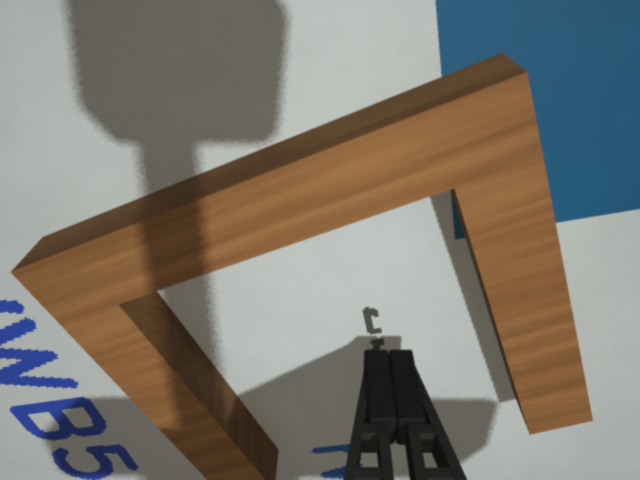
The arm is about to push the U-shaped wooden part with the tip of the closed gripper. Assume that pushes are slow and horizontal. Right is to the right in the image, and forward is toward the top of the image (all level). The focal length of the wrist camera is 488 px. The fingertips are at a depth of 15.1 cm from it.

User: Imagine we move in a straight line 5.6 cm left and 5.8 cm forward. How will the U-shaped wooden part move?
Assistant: It slides along with almost no turn.
